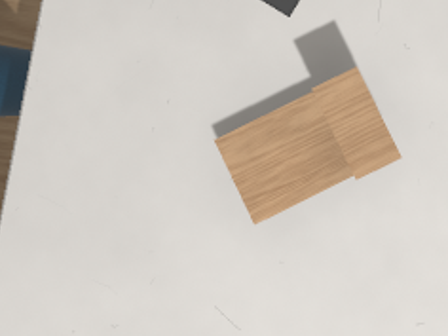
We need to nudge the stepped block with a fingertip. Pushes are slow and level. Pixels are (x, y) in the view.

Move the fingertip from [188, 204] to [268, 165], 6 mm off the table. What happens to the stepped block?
It slides along with almost no turn.

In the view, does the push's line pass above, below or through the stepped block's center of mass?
Through it

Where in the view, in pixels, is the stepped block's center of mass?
[327, 136]
